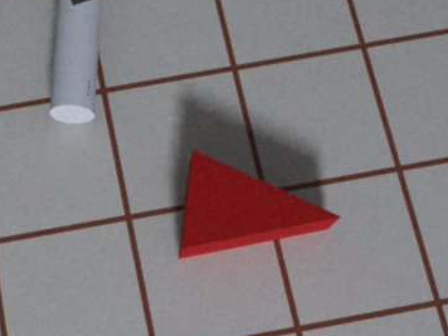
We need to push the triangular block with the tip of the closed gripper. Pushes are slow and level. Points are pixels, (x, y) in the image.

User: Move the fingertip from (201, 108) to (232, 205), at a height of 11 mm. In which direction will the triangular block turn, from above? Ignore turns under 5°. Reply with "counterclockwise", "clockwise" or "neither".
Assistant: counterclockwise
